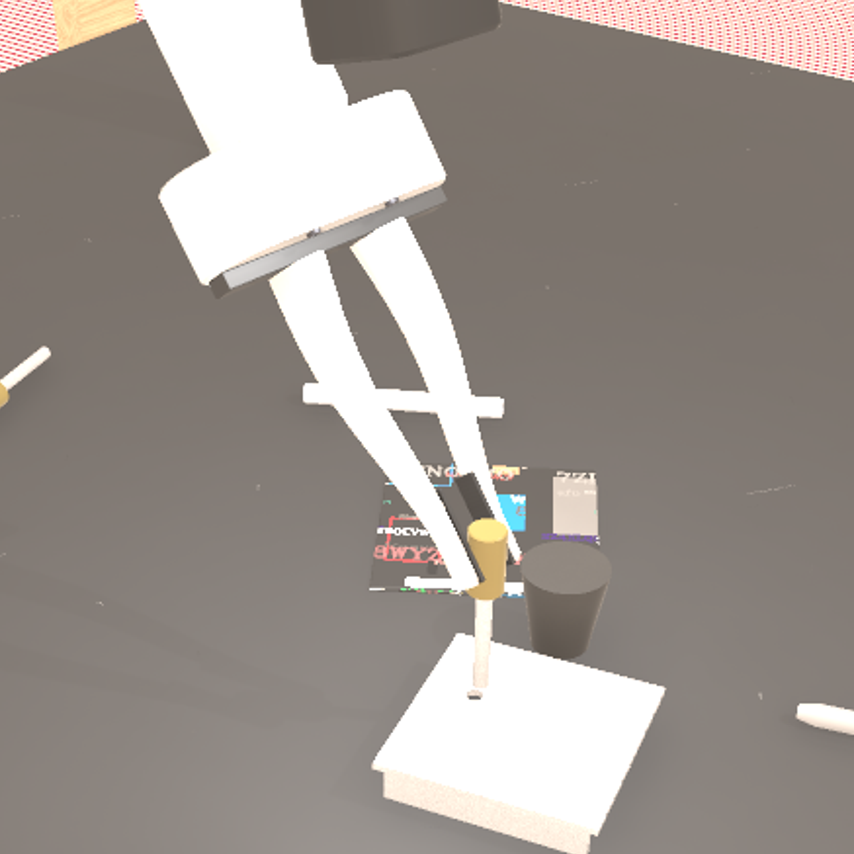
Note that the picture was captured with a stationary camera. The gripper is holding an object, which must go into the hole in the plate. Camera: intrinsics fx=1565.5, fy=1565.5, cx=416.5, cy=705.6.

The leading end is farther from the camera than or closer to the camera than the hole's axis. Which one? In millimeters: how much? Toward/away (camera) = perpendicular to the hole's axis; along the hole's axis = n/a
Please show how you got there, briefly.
Leading end at (480, 684), hole at (474, 695)
Gap along the axis ≈ 3.7 mm
Pushed straight in, it lands at (480, 692)
Its miss has a component of 3.0 px farther from the camera
Scale that way ≈ 1.79 px/mm
Offset = 3.0 / 1.79 = 1.7 mm
Final answer: 1.7 mm farther
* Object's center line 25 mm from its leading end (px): (483, 629)
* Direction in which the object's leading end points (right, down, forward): [-0.01, 0.76, 0.65]
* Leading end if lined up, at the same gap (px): (474, 687)
